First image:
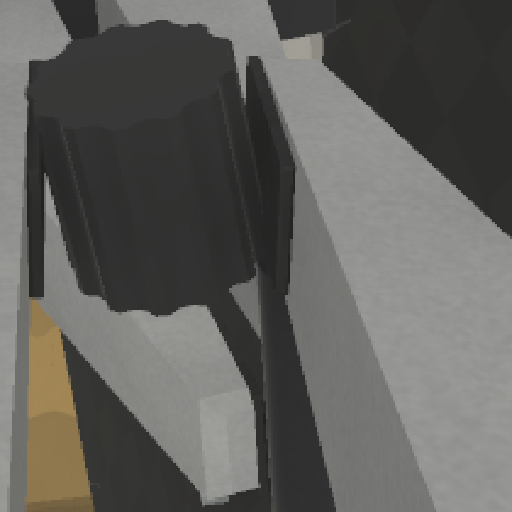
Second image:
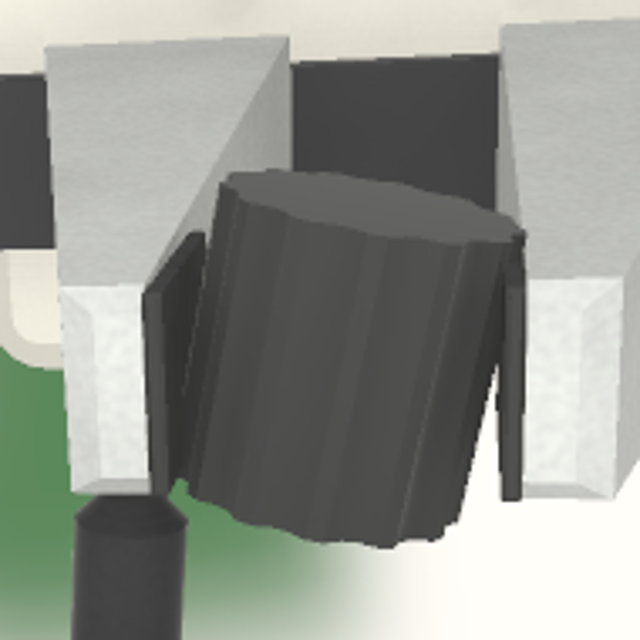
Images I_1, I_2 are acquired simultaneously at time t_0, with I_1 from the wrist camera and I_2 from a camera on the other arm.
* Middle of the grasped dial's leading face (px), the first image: [169, 247]
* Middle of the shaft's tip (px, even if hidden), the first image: [296, 242]
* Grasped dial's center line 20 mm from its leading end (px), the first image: [130, 75]
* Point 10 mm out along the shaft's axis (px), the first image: [291, 157]
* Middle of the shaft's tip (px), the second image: [132, 492]
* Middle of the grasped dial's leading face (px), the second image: [313, 489]
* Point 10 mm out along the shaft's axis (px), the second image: [138, 358]
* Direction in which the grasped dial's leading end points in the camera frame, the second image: [-0.13, 0.92, 0.36]
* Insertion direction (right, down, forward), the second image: [-0.02, 0.94, 0.34]
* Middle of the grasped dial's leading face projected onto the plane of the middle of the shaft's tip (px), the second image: [311, 506]
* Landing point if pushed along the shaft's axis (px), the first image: [170, 258]
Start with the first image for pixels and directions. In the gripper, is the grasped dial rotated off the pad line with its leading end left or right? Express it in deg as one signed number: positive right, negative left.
12
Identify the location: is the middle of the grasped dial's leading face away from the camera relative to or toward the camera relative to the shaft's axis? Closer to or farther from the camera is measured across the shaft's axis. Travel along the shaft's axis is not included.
Toward
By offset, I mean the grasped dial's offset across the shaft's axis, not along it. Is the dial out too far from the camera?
No
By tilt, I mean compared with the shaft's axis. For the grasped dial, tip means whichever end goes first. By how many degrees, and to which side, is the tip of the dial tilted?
6° to the right
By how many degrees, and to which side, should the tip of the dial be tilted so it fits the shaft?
6° to the left
